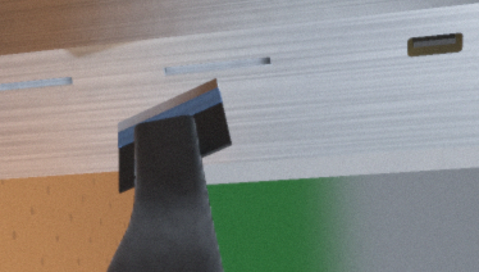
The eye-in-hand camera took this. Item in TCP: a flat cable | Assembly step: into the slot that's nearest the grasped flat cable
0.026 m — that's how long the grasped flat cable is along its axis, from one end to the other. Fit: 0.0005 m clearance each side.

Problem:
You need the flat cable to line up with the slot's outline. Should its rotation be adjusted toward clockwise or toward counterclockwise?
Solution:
It should be adjusted toward clockwise.
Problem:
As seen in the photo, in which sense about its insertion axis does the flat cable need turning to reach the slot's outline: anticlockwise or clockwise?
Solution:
clockwise
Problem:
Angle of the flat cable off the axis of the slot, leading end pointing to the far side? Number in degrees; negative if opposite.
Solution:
11
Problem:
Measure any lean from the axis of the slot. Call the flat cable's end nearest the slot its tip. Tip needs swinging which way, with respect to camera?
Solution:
Toward the camera.
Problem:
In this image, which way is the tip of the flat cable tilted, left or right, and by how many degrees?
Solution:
Left, 8 degrees
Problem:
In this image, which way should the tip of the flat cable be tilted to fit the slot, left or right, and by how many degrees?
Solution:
Right, 8 degrees
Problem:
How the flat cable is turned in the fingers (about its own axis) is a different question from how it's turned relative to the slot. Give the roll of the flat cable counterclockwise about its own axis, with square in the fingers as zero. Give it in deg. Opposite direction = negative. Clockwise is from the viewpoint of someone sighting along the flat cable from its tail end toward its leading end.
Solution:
15
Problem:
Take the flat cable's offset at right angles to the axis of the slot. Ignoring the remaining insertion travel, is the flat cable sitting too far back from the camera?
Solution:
No.
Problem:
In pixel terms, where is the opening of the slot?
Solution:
(216, 66)
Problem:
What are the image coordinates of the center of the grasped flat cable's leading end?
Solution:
(167, 102)
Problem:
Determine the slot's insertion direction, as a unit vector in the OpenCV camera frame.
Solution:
[0.14, -0.69, 0.71]
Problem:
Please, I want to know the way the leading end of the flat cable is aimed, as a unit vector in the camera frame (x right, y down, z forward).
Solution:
[0.00, -0.55, 0.84]
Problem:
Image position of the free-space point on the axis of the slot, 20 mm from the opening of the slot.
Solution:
(211, 124)
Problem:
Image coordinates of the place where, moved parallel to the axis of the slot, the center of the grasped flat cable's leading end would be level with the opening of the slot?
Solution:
(174, 53)
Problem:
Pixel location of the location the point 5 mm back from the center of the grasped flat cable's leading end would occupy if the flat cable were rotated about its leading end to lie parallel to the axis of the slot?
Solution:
(164, 117)
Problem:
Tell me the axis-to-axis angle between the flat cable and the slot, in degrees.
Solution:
14
